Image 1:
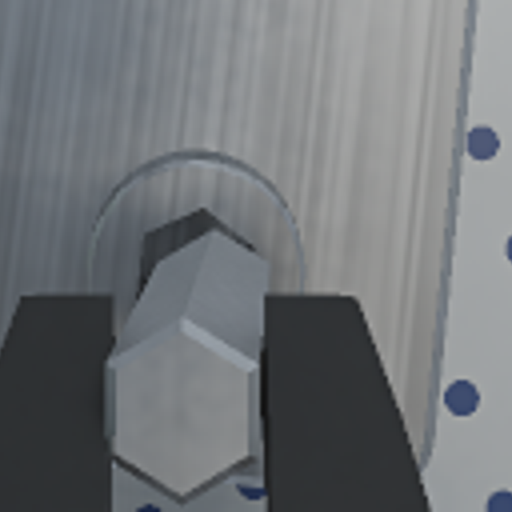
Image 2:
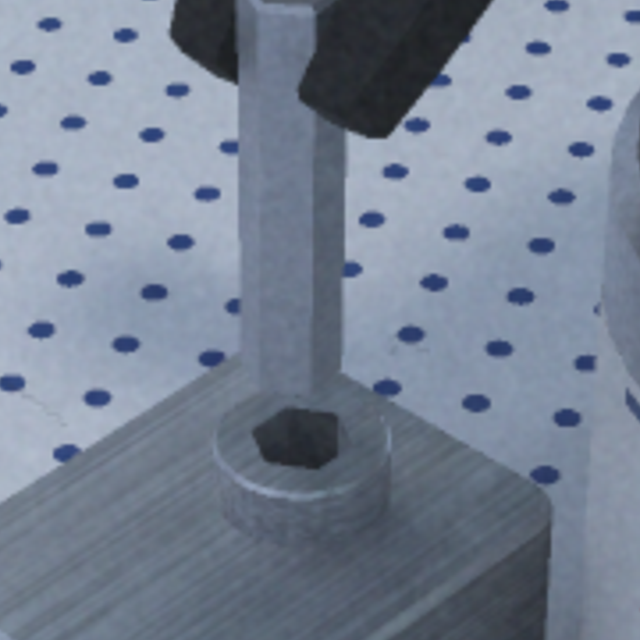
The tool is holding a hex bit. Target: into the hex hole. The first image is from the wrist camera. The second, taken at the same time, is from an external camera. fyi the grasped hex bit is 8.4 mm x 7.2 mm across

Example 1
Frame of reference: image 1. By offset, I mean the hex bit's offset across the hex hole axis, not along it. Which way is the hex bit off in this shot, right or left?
It's off to the right.

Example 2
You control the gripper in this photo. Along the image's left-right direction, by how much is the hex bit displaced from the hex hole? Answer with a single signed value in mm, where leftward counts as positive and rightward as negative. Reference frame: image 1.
-1.2 mm

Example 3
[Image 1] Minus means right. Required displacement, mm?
1.2 mm

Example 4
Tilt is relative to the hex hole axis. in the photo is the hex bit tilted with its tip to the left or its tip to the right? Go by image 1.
right

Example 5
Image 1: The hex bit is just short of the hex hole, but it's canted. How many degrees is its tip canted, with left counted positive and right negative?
-3°

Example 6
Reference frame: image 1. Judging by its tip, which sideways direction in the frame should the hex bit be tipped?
Left

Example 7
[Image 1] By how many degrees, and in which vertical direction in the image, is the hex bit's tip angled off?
3° down

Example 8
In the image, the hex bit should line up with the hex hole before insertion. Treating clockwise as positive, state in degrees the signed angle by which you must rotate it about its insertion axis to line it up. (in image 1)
+7°

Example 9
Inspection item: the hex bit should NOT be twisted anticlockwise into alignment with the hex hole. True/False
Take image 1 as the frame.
True

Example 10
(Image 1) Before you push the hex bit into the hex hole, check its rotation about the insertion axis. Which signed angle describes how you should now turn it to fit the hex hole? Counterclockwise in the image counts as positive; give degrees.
-7°
